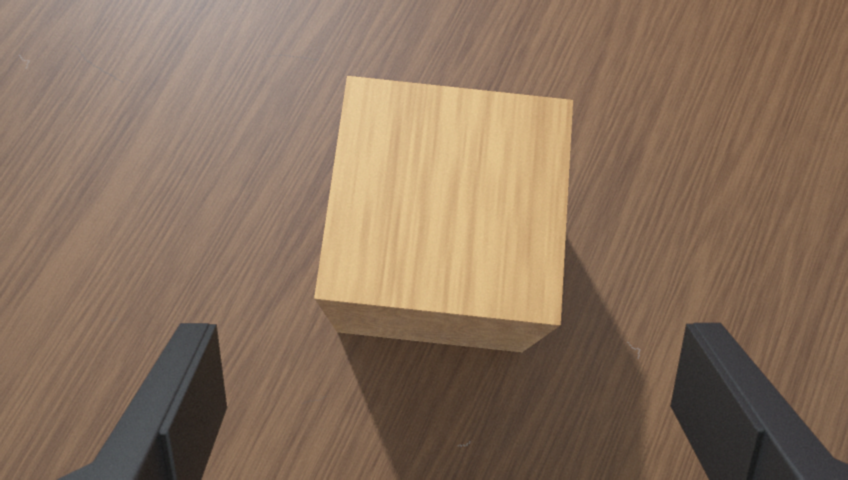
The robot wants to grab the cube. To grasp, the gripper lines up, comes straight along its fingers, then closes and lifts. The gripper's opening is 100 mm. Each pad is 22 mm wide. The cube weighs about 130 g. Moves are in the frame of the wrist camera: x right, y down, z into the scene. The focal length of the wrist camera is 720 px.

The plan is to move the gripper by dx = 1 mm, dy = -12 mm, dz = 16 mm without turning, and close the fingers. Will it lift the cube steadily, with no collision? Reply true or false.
false

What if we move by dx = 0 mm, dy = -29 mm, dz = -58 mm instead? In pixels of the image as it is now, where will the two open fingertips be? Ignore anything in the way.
[106, 230] and [820, 232]

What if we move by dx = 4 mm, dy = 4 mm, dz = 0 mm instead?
[243, 384] and [697, 383]

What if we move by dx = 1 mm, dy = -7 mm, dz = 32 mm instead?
[262, 318] and [639, 318]
